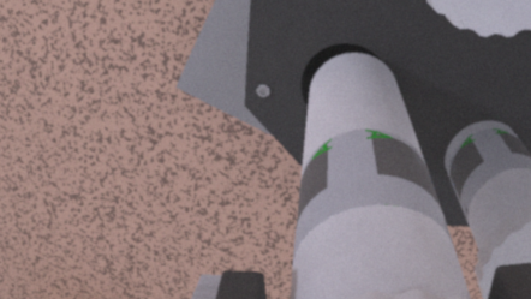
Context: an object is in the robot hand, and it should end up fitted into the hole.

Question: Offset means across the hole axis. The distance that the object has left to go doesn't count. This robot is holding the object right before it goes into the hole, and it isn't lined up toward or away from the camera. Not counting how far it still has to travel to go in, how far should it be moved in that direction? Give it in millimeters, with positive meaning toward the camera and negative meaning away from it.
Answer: +1.8 mm

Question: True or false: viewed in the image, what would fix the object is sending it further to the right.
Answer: False

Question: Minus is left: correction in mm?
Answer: -2.4 mm

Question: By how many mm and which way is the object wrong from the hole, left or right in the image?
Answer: 2.4 mm right
